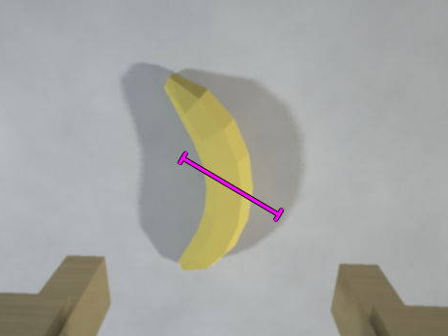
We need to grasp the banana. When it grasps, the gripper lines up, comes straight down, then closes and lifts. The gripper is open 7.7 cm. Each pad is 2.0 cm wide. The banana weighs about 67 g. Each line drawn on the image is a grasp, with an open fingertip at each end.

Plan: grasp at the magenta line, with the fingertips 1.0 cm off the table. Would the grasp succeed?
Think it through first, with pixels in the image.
Open fingertips: (182, 158) and (278, 214)
Way in: clear.
The fingers overlap it by 1.7 cm from their tips.
Width at the pads: 4.1 cm
Once gripped, the pads press on it head-on.
Weight: about 67 g
Center of mass: (216, 187), 0.7 cm horizontally from the middle of where it's gripped
The pads can hold that.
Answer: Yes
